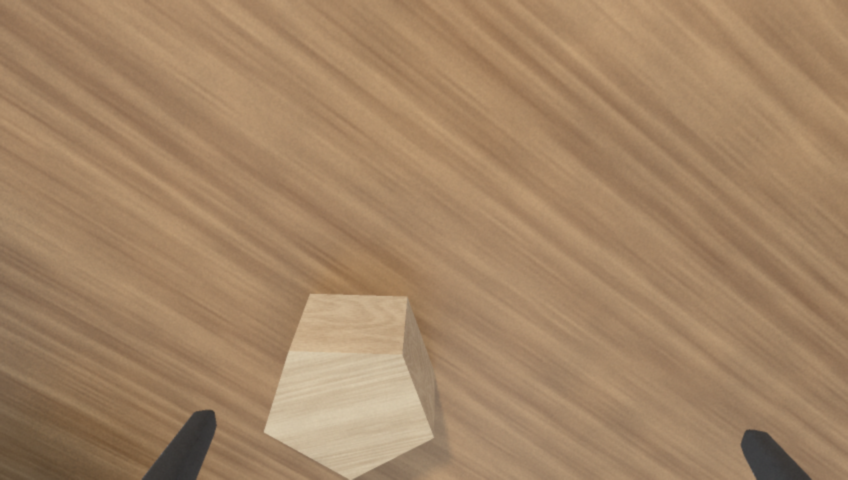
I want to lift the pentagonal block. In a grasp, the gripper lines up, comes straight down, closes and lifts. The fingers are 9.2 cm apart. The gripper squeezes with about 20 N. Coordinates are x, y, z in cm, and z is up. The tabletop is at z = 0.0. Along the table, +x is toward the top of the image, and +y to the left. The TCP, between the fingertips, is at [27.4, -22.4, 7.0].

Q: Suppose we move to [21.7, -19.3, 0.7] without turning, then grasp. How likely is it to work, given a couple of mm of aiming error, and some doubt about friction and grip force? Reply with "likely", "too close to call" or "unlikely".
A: unlikely

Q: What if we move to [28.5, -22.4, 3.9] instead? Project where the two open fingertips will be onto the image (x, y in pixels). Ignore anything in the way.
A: [255, 278] and [688, 293]

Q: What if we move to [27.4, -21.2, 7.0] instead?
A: [149, 417] and [674, 437]
